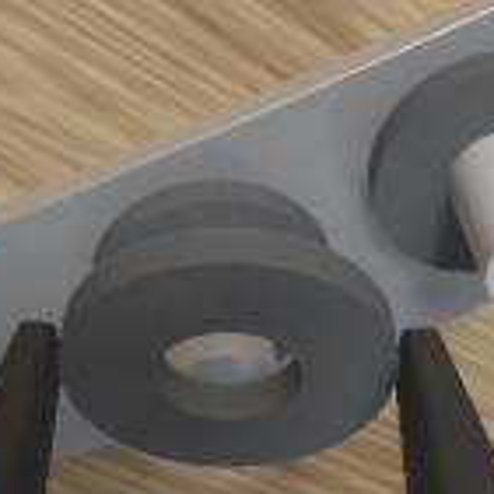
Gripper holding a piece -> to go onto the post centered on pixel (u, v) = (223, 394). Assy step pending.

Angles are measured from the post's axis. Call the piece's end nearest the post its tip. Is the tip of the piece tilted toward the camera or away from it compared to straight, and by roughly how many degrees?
Toward the camera, 4°
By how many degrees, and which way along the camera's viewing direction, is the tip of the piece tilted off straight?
4° toward the camera
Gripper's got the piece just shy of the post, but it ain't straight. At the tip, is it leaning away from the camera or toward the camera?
Toward
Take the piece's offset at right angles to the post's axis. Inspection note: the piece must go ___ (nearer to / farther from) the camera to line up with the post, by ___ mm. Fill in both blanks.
Farther from, 26.9 mm
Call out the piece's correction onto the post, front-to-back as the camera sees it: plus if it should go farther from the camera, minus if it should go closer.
+26.9 mm
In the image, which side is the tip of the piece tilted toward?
Right
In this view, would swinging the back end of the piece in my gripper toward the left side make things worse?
Yes
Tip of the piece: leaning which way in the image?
Right
